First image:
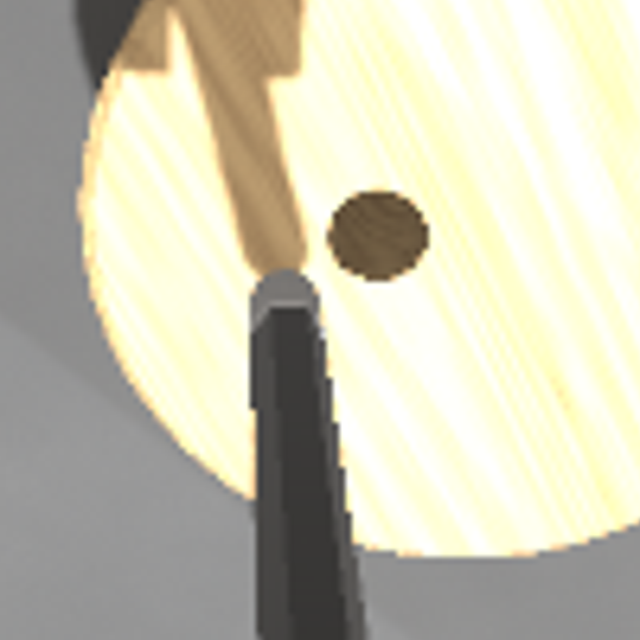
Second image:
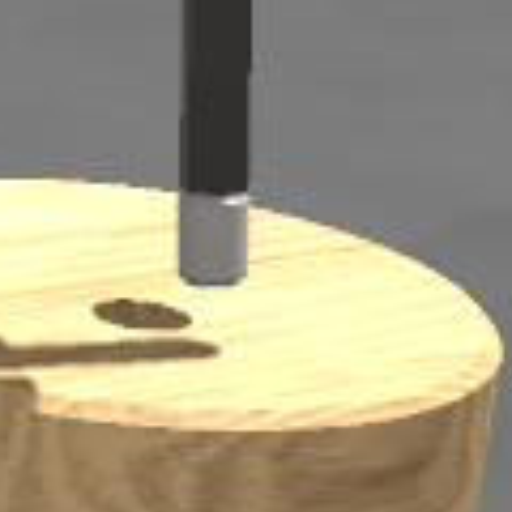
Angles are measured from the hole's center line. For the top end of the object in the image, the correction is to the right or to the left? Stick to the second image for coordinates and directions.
right

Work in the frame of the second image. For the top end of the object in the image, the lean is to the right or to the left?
left

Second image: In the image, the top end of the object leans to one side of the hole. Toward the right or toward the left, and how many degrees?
Toward the left, 6°

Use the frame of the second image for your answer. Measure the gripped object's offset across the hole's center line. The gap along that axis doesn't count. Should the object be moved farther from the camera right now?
Yes

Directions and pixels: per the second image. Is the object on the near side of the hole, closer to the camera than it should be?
Yes

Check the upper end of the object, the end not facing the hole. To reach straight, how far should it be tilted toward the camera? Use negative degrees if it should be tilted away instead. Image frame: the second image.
3°

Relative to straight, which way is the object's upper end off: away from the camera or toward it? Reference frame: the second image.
Its upper end is off away from the camera.

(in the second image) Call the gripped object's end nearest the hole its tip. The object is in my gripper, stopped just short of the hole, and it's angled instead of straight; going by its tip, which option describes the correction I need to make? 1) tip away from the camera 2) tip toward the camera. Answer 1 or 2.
1

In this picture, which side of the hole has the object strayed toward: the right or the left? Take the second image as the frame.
It has strayed toward the right.

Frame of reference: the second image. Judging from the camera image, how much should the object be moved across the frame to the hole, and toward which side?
7.2 mm toward the left
